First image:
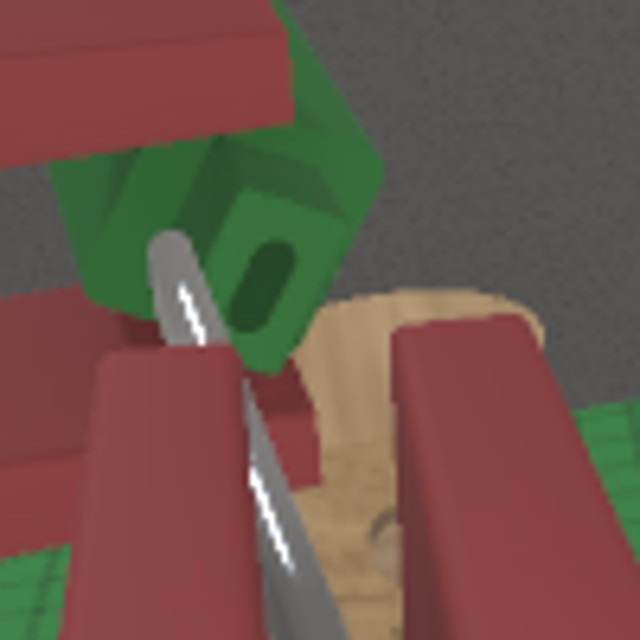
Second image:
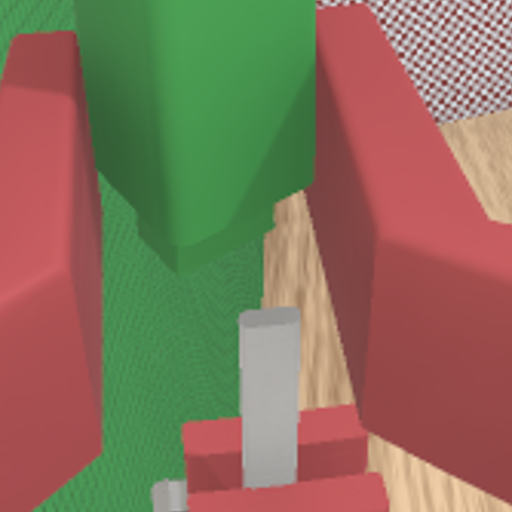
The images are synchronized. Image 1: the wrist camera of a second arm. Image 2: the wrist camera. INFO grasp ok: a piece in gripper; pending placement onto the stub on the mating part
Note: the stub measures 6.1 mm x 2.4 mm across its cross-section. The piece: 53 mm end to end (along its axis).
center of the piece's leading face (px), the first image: [261, 287]
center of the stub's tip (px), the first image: [172, 277]
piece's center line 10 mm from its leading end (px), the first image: [227, 214]
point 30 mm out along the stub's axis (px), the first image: [96, 73]
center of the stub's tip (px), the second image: [269, 316]
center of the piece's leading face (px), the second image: [206, 232]
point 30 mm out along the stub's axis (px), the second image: [265, 63]
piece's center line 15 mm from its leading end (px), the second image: [198, 110]
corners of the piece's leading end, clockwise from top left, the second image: [136, 234], [231, 189], [277, 229], [178, 279]
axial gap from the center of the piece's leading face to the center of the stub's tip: 6.5 mm
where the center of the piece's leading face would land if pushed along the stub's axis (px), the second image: [209, 278]
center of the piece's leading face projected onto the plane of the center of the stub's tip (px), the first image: [284, 339]
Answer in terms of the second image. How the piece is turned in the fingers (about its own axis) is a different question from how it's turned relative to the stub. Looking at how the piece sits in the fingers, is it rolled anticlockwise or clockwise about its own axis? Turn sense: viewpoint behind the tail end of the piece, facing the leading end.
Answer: anticlockwise
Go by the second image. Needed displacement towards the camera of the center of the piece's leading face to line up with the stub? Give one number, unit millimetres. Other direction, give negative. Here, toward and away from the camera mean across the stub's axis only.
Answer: 5.7
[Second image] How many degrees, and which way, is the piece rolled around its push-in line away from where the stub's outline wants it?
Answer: 29.2° counterclockwise.
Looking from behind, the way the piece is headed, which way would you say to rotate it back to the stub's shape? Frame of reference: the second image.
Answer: Clockwise.
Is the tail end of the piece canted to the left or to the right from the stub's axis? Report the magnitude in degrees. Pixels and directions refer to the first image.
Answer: 0.2° left
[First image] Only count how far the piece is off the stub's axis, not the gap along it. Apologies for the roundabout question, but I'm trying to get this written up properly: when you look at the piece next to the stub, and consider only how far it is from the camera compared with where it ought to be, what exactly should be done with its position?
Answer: Move it closer to the camera
